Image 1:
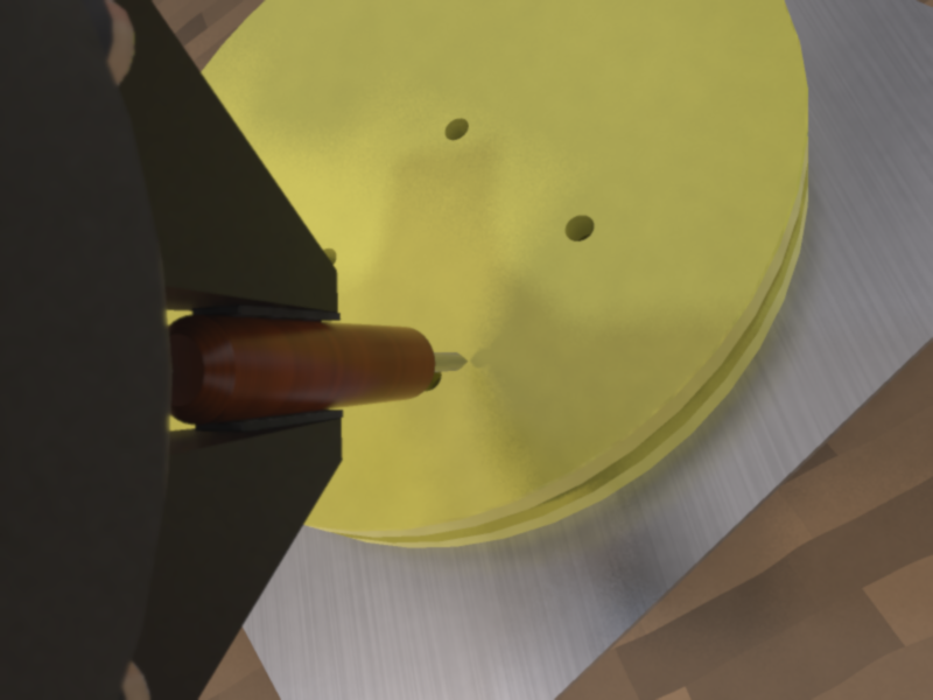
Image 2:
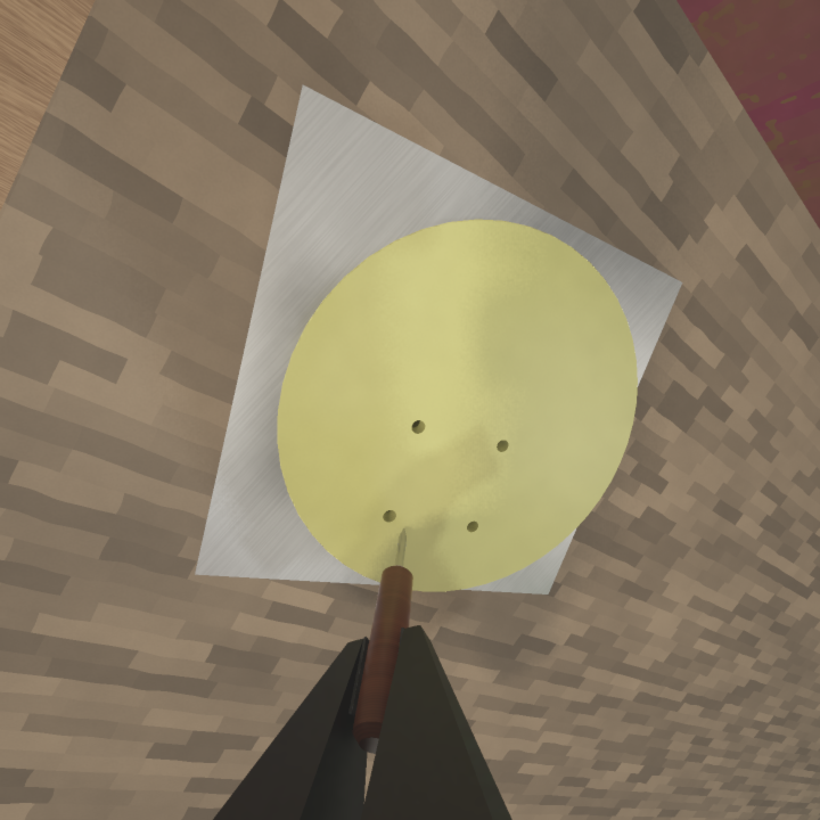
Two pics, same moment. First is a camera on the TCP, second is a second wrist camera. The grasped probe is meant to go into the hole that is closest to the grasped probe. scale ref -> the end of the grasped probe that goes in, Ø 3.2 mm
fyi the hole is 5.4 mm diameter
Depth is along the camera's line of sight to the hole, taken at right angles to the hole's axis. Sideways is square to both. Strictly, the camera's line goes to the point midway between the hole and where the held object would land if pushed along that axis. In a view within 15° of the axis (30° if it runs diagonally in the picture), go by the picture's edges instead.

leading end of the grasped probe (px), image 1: (466, 361)
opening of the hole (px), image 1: (428, 377)
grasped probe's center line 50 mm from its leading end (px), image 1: (287, 366)
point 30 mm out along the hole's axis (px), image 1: (340, 310)
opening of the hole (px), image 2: (389, 516)
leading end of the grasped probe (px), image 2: (404, 528)
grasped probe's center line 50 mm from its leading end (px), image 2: (385, 664)
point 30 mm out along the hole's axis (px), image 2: (408, 570)
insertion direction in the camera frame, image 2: [-0.27, -0.26, 0.93]
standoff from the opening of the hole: 1 mm
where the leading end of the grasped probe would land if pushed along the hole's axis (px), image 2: (403, 526)
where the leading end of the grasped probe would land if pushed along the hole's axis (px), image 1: (468, 363)

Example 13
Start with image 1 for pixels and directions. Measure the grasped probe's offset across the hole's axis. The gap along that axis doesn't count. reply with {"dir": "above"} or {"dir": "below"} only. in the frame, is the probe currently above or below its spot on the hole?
{"dir": "above"}

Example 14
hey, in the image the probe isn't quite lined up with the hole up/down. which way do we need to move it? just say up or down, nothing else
down

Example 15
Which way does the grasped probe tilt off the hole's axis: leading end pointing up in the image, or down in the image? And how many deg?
up, 17 deg

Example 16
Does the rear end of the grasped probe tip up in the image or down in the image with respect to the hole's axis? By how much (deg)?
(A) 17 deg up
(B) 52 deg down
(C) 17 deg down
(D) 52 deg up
C

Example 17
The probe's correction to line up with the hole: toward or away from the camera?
Away

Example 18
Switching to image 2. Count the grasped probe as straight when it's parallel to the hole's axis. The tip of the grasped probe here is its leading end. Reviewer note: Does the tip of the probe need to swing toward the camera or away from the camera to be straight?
The tip needs to swing 2° away from the camera.

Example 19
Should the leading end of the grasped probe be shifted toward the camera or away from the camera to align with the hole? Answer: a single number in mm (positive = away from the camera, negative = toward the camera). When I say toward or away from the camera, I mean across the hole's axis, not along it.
-7

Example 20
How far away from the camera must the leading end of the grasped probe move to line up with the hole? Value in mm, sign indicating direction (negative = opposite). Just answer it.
-7
